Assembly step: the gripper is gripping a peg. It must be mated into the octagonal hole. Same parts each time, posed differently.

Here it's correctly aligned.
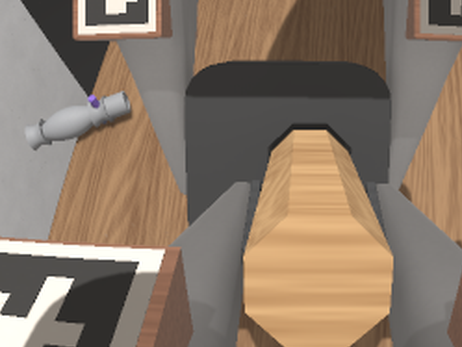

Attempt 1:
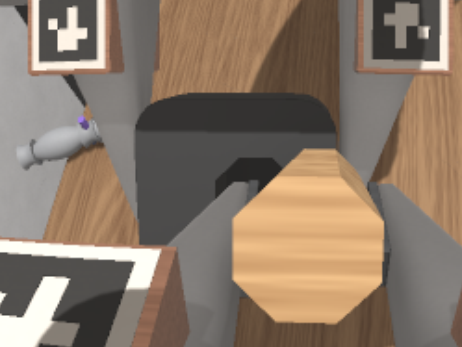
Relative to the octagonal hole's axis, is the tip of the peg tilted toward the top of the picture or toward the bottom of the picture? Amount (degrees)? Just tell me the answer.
Down, 6°
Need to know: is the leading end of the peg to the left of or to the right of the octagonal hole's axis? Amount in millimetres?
Right, 12 mm
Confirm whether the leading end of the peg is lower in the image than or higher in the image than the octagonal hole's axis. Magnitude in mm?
Higher, 3 mm
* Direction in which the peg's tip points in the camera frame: [0.07, -0.05, 1.00]

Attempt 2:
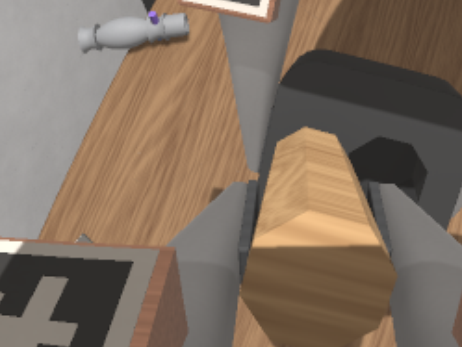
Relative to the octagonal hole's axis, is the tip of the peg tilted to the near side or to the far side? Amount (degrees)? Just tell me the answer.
Far side, 7°
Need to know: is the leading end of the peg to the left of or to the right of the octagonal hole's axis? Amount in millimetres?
Left, 14 mm
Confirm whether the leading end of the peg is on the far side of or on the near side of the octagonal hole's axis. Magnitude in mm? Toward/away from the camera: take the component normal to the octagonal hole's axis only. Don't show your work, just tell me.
Near side, 3 mm
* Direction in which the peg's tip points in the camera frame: [0.02, -0.18, 0.98]

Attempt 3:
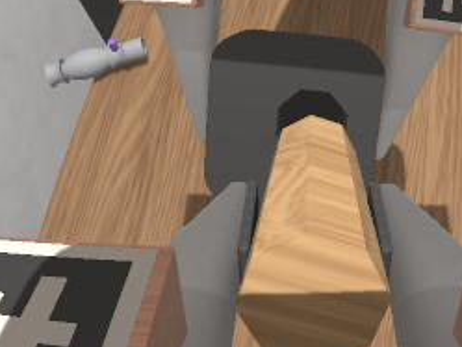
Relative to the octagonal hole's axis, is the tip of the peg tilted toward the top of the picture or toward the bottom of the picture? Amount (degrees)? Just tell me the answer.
0°
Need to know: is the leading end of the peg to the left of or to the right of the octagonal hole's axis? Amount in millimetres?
Right, 1 mm
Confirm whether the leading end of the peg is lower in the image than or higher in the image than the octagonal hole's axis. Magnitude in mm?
0 mm
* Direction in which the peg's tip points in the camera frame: [0.04, -0.26, 0.96]

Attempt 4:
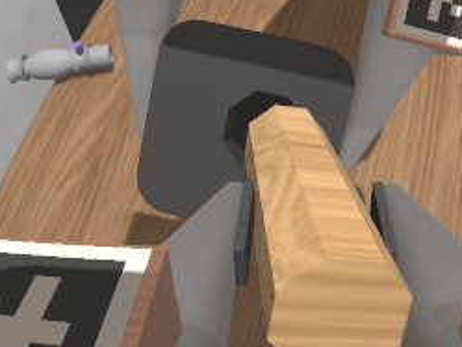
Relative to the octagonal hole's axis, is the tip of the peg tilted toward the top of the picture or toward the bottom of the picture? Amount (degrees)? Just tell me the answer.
Up, 9°
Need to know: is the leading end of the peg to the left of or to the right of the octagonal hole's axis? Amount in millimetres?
Right, 4 mm
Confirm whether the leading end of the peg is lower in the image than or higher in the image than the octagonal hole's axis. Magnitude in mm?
Lower, 1 mm
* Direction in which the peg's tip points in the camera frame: [-0.11, -0.34, 0.93]

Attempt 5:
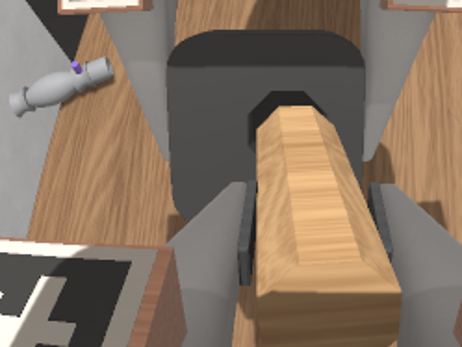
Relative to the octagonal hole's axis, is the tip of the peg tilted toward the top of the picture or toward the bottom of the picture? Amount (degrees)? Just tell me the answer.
Up, 6°
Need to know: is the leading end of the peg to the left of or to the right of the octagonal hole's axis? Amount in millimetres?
Right, 1 mm
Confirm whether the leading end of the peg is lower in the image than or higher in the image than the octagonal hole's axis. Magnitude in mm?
0 mm
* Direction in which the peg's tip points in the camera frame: [-0.05, -0.35, 0.94]

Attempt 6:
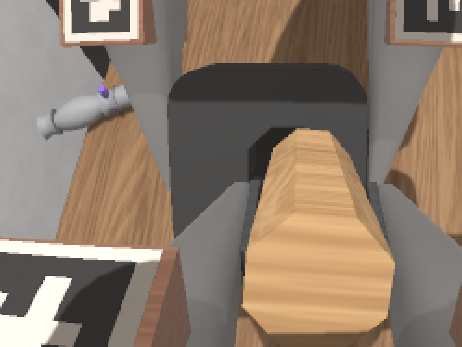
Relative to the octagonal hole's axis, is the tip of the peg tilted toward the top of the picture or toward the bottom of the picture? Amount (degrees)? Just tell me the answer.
Down, 2°
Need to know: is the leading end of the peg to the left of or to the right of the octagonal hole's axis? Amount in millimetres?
Right, 4 mm
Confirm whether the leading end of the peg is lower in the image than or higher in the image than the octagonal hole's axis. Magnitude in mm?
Higher, 1 mm
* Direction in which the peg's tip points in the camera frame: [0.02, -0.18, 0.98]

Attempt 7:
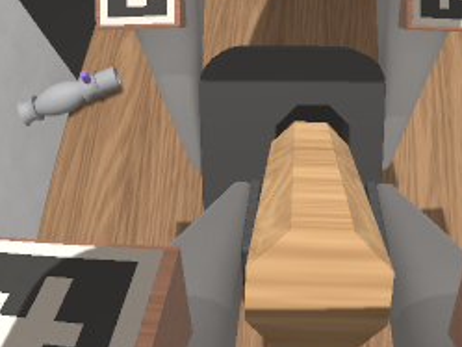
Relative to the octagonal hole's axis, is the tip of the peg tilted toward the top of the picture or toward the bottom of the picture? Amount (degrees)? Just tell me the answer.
0°
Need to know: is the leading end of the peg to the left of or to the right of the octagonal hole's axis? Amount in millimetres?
Left, 2 mm
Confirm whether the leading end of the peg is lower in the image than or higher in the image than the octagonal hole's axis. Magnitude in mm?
0 mm
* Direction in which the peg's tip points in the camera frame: [0.02, -0.23, 0.97]
